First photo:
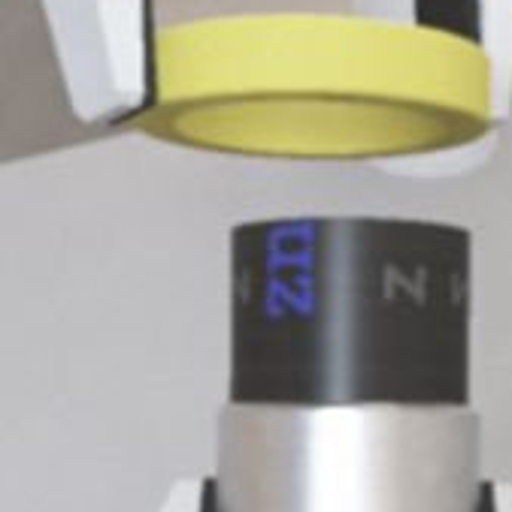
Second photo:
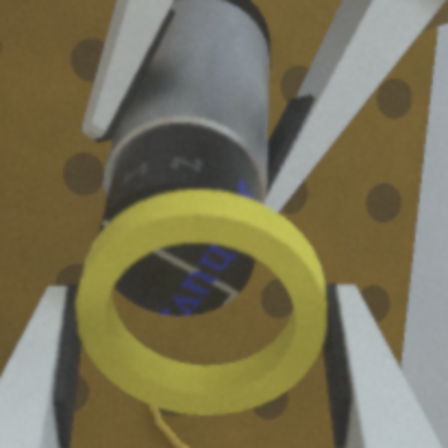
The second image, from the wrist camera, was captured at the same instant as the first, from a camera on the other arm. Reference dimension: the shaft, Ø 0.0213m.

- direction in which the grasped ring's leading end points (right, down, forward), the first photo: [-0.01, 1.00, 0.08]
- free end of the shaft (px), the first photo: (351, 233)
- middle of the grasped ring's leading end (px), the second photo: (203, 294)
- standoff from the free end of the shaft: 8.6 mm
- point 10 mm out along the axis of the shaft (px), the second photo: (170, 297)
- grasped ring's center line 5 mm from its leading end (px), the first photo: (310, 70)
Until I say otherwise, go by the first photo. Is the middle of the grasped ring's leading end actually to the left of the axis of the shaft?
yes
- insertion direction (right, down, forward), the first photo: [-0.01, 1.00, 0.08]
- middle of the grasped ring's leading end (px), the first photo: (310, 129)
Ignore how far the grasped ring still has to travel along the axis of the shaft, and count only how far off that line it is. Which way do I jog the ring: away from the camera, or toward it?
away
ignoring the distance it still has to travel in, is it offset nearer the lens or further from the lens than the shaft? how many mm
nearer the lens, 1.7 mm
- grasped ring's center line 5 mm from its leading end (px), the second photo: (200, 318)
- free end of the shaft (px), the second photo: (176, 252)
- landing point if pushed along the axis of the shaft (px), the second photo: (206, 256)
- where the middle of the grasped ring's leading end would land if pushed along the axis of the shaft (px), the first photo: (309, 230)
